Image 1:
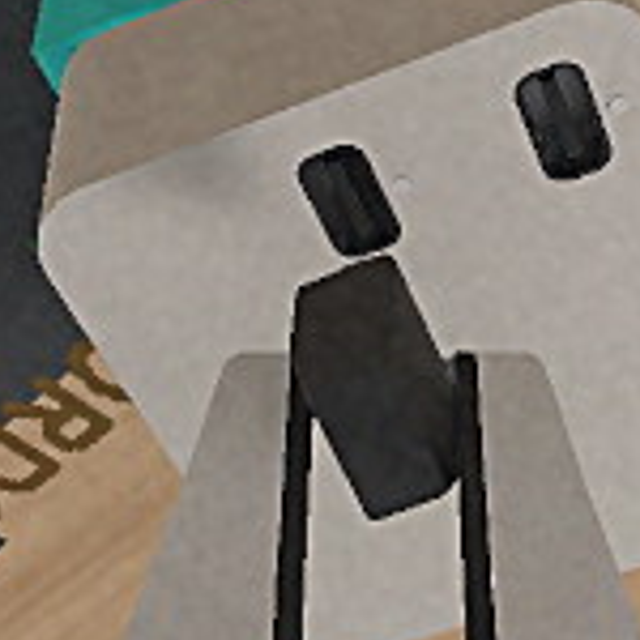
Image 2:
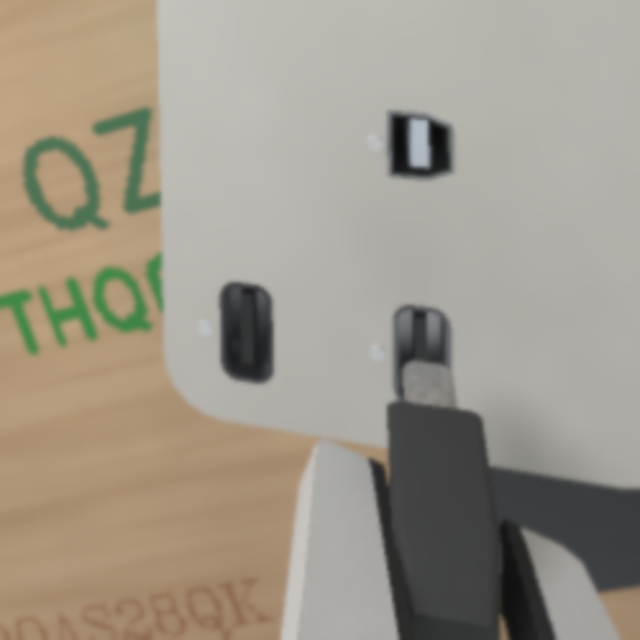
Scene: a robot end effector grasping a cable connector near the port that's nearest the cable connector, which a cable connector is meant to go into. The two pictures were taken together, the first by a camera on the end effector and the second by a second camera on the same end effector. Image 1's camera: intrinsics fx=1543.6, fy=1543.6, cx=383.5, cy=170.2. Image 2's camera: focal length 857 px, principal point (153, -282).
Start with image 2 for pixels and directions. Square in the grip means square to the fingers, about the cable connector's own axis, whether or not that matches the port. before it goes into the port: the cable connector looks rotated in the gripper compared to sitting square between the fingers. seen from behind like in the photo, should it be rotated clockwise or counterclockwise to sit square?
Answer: clockwise

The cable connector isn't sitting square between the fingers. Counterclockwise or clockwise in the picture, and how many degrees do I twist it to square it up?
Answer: Clockwise, 23°

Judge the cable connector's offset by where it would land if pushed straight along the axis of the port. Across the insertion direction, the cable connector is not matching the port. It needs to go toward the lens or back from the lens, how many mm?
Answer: Back from the lens, 4.9 mm.

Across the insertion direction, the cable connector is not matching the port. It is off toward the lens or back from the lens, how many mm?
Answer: Toward the lens, 4.9 mm.

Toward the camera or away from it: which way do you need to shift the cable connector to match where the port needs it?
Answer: Away

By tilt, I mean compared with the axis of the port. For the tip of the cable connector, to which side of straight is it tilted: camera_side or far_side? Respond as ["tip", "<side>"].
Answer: ["tip", "camera_side"]

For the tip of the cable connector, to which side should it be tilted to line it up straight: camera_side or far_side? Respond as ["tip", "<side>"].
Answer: ["tip", "far_side"]
